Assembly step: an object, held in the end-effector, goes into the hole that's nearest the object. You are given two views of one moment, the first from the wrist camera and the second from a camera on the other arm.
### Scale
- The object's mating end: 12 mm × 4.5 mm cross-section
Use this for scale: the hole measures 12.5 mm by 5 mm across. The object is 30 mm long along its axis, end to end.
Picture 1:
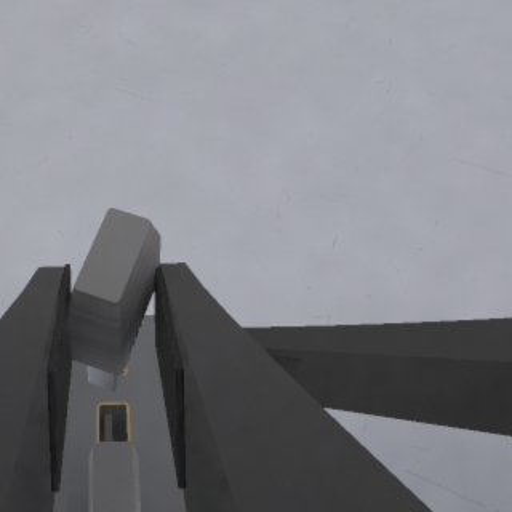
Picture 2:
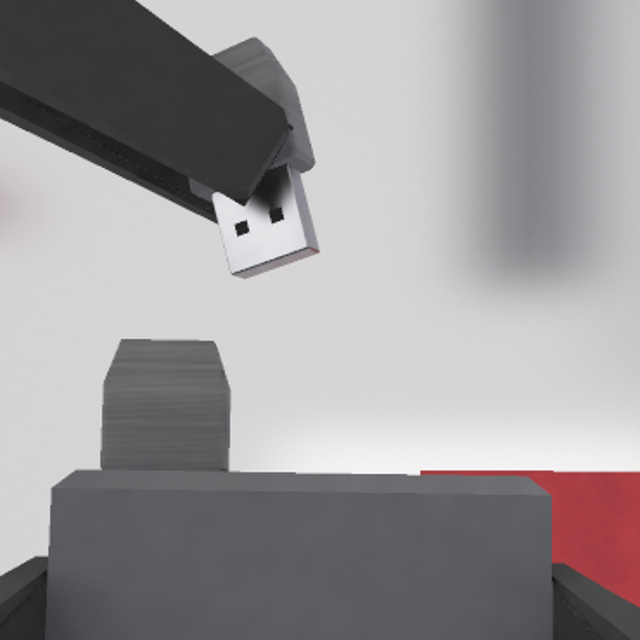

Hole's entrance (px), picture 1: x=113, y=435
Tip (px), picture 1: x=116, y=352
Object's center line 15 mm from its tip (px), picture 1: x=114, y=307
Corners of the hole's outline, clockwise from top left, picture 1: x=99, y=405, x=126, y=404, x=128, y=466, x=99, y=467
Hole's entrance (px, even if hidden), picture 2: x=308, y=476
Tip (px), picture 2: x=275, y=264
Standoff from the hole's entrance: 28.8 mm
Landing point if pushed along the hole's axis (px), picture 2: x=271, y=475
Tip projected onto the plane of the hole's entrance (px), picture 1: x=120, y=460
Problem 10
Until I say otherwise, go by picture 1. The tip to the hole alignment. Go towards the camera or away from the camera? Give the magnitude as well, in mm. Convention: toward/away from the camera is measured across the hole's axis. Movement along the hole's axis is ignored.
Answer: 4.9 mm away
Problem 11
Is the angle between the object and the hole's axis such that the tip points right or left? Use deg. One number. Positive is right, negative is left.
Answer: -0.2
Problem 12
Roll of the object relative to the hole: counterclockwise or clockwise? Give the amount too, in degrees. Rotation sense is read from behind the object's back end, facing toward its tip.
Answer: 22.2 degrees clockwise
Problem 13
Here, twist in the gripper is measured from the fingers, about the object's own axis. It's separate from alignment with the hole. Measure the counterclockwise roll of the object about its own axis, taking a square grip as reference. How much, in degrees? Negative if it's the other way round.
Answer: -22.2
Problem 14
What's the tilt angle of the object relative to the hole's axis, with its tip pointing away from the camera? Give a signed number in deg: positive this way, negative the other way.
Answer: +15.0
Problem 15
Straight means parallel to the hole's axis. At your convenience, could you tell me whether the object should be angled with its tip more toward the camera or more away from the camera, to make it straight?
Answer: Toward
